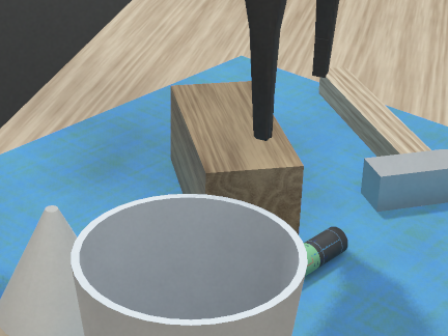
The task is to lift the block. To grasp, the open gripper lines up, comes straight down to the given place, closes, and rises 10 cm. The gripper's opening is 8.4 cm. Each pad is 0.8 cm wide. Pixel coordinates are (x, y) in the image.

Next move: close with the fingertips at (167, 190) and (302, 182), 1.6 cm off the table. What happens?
It's held firmly, and lifts cleanly.
